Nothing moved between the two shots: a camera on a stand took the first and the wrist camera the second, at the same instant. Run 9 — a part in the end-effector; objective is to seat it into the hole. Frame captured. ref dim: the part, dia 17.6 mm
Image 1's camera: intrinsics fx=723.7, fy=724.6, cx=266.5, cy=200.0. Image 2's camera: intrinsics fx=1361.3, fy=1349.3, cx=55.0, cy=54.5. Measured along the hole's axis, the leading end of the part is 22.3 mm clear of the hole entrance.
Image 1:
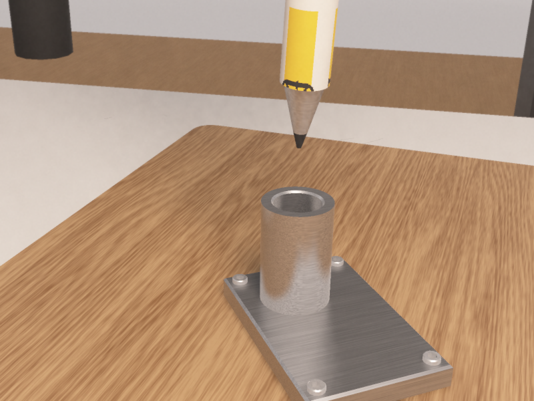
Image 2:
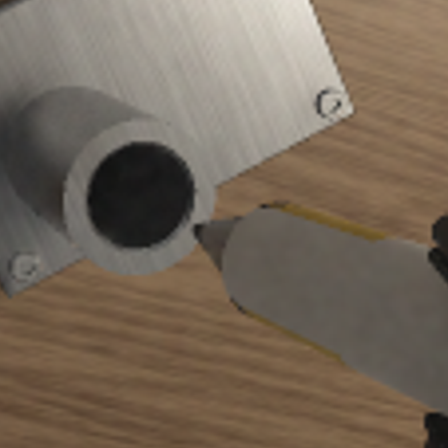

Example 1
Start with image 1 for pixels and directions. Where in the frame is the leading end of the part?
(298, 147)

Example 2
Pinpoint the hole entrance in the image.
(297, 201)

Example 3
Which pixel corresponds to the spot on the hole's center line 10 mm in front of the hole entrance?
(298, 176)

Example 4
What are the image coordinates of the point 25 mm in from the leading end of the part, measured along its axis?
(304, 82)

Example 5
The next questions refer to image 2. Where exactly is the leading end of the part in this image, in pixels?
(196, 229)

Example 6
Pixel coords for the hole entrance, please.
(140, 197)

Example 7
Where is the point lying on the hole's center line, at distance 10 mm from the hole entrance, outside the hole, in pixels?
(160, 210)

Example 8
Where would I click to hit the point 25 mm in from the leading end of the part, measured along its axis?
(275, 261)

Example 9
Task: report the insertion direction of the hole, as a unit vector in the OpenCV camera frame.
[-0.27, -0.12, 0.95]

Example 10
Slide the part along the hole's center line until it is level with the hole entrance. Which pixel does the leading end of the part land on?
(148, 199)

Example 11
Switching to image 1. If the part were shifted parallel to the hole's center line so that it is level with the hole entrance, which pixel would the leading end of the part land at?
(297, 202)

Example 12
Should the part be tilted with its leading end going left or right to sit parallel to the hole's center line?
Right

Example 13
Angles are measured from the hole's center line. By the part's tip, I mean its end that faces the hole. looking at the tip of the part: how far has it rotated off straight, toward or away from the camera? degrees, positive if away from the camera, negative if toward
+5°

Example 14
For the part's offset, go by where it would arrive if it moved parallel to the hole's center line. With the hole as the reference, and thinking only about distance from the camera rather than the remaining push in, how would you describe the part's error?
Closer to the camera than the target

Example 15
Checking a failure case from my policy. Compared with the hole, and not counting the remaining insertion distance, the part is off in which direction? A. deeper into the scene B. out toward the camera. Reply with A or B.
B
